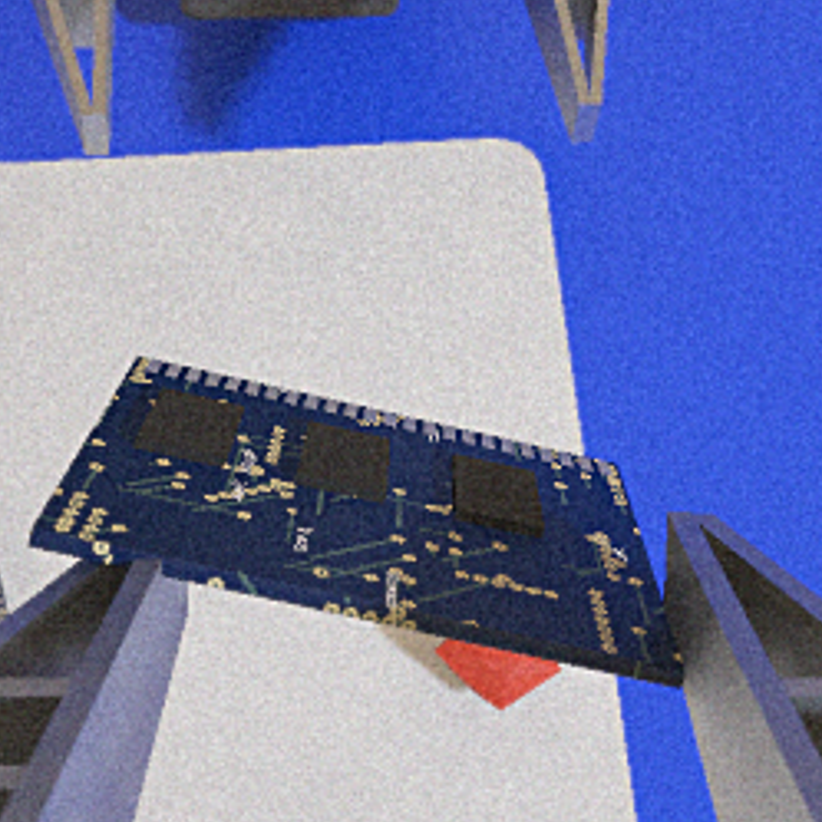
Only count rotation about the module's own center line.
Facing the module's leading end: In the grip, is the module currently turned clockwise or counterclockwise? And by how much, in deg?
13 degrees counterclockwise

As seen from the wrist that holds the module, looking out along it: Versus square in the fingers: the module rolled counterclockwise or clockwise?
Clockwise

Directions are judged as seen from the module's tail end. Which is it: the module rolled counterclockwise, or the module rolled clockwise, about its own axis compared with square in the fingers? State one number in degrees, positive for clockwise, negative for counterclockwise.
13
